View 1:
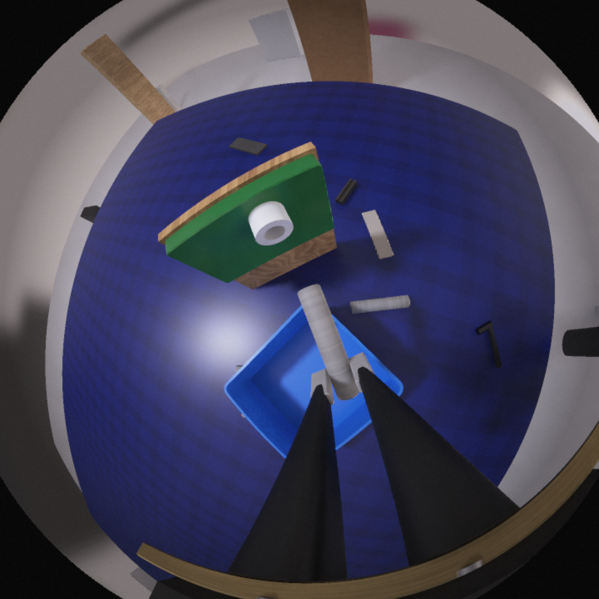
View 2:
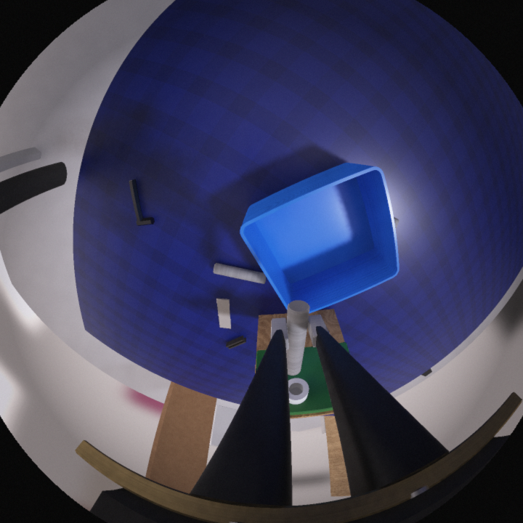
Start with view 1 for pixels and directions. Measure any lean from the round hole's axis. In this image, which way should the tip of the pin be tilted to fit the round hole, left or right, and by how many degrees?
Left, 3 degrees
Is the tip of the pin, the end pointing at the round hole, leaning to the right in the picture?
Yes
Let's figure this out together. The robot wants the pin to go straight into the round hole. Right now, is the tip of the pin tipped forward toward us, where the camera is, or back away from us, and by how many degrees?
Forward toward us, 9 degrees.
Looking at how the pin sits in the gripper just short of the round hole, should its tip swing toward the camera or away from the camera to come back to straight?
Its tip should swing 9° away from the camera.
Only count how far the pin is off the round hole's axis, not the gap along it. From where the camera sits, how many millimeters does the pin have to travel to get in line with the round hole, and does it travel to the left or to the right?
4.2 mm, to the left
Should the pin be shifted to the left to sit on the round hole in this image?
Yes
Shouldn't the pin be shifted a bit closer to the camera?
Yes
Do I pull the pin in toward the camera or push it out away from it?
Pull it in toward the camera, 2.7 mm.
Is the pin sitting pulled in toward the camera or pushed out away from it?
Pushed out away from the camera, 2.7 mm.
